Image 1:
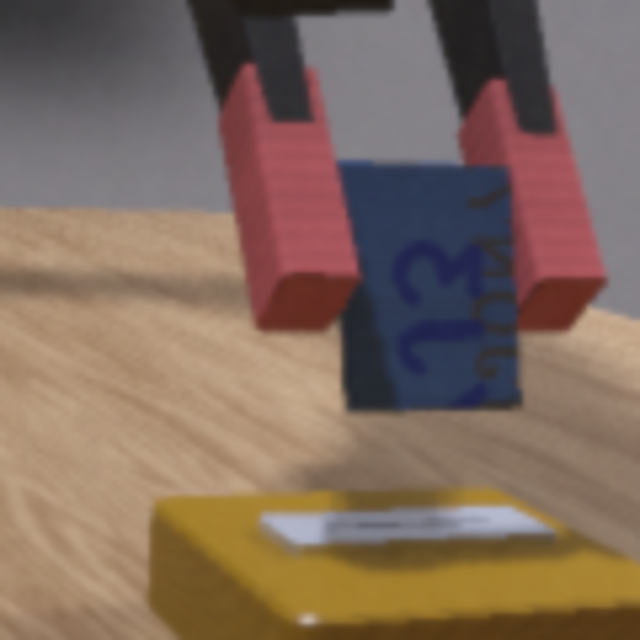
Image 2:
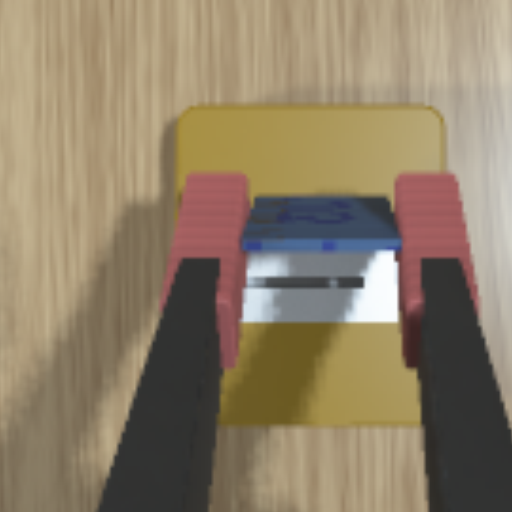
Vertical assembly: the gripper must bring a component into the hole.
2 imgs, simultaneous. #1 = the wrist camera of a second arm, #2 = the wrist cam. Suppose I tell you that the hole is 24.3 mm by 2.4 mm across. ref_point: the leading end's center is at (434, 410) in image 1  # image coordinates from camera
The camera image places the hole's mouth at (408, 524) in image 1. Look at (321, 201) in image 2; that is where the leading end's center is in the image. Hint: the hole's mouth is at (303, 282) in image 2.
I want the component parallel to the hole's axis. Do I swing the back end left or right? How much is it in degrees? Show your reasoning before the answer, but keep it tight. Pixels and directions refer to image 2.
Leading end at (321, 201)
30 mm back along its center line: (321, 242)
If it were straight, that would be at (319, 192)
The difference has a component of 1.8 px right
At about 6.64 px/mm, that's 1.8 / 6.64 = 0.3 mm
Its back end leans asin(0.3 / 30) = 1° that way, so its leading end points left
=> left, 1°
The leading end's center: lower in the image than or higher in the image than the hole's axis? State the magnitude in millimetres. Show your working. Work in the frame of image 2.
Leading end at (321, 201), hole at (303, 282)
Gap along the axis ≈ 18.7 mm
Pushed straight in, it lands at (322, 205)
Its miss has a component of 77.0 px up in the image
Scale that way ≈ 4.99 px/mm
Offset = 77.0 / 4.99 = 15.4 mm
=> higher, 15.4 mm
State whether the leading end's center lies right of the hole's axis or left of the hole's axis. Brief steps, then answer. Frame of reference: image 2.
Leading end at (321, 201), hole at (303, 282)
Gap along the axis ≈ 18.7 mm
Pushed straight in, it lands at (322, 205)
Its miss has a component of 19.6 px right
Scale that way ≈ 5.01 px/mm
Offset = 19.6 / 5.01 = 3.9 mm
=> right
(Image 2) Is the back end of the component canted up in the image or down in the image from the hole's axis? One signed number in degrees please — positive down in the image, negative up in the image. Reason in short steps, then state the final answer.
Leading end at (321, 201)
30 mm back along its center line: (321, 242)
If it were straight, that would be at (319, 192)
The difference has a component of 49.5 px down in the image
At about 6.62 px/mm, that's 49.5 / 6.62 = 7.5 mm
Its back end leans asin(7.5 / 30) = 14° that way, so its leading end points up in the image
=> 14
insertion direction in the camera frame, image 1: [-0.07, 0.99, 0.15]
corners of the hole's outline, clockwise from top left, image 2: (242, 276), (364, 276), (364, 288), (242, 288)
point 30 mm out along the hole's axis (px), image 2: (297, 289)
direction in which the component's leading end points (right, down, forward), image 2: [-0.01, -0.12, 0.99]
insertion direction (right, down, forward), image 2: [0.00, 0.13, 0.99]
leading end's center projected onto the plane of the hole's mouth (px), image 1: (425, 552)
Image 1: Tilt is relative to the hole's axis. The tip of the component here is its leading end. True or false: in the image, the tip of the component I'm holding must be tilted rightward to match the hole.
False
